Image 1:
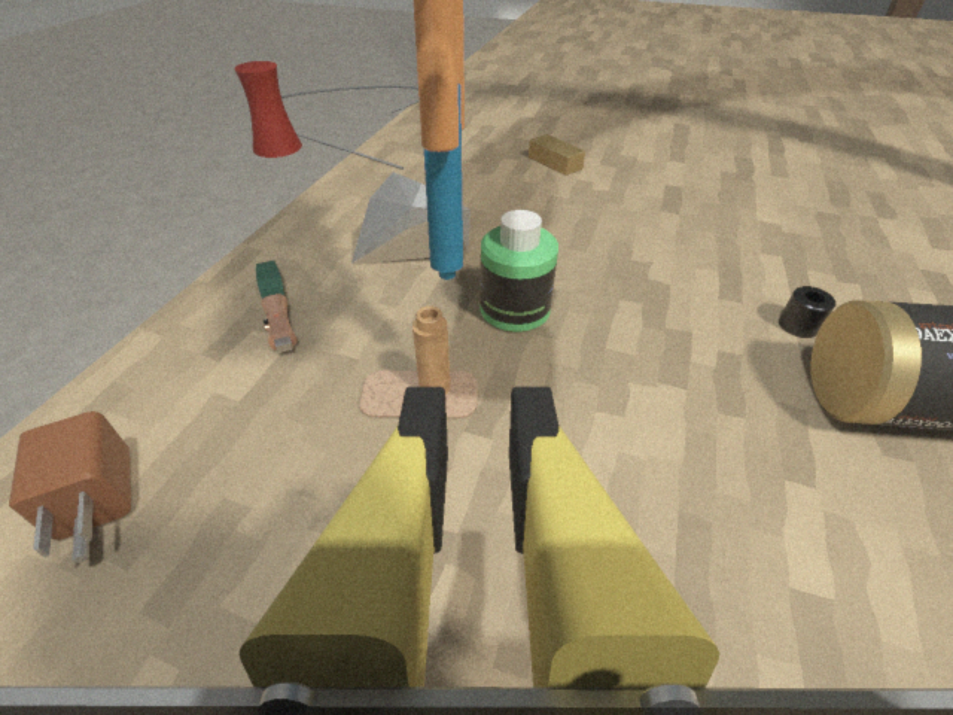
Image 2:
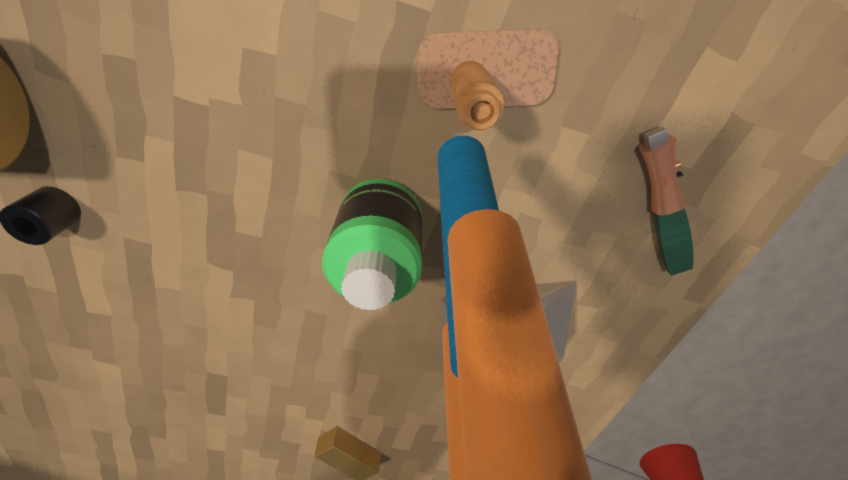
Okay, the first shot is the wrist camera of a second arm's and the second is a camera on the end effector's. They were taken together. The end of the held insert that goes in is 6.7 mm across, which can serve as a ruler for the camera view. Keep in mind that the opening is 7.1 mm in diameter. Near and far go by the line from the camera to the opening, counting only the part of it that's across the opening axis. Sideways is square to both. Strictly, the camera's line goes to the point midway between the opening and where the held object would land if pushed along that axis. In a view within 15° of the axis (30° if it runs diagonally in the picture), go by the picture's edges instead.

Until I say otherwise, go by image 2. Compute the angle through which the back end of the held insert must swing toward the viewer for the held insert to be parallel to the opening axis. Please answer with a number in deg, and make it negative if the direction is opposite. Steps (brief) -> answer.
Leading end at (460, 148)
20 mm back along its center line: (466, 188)
If it were straight, that would be at (466, 177)
The difference has a component of 10.8 px away from the viewer
At about 3.67 px/mm, that's 10.8 / 3.67 = 2.9 mm
Its back end leans asin(2.9 / 20) = 8° that way, so its leading end points toward the viewer
So: 8
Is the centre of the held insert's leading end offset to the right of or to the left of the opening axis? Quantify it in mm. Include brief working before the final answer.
Leading end at (460, 148), opening at (482, 112)
Gap along the axis ≈ 15.3 mm
Pushed straight in, it lands at (456, 131)
Its miss has a component of 30.2 px to the left
Scale that way ≈ 3.25 px/mm
Offset = 30.2 / 3.25 = 9.3 mm
So: 9.3 mm left
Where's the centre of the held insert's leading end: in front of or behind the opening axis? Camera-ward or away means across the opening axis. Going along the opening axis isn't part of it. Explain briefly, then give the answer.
Image 2: leading end at (460, 148), opening at (482, 112)
Image 1: leading end at (447, 276), opening at (429, 313)
Let g be the gap along the axis, d the offset away from image 2's camera, and s the offset to the right in image 2
s ≈ -9.3 mm
In image 2 it looks 6.3 mm out along the axis: 0.3 g + 0.95 d + 0.11 s = 6.3
In image 1 it looks 14.7 mm out along the axis: 0.77 g + 0.63 d - 0.12 s = 14.7
Solving: g = 15.3 mm, d = 2.9 mm
So: behind
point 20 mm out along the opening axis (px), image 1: (425, 274)
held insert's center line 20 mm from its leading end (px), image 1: (445, 229)
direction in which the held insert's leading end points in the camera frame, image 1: [0.00, 0.81, 0.58]
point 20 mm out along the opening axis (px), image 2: (491, 133)
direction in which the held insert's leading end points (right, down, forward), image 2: [-0.01, -0.66, 0.75]
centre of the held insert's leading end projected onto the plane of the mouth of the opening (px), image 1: (448, 305)
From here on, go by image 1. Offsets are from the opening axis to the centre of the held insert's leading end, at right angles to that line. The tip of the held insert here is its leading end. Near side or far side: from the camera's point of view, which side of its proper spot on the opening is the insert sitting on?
Far side
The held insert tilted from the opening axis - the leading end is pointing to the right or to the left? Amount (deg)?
1° left
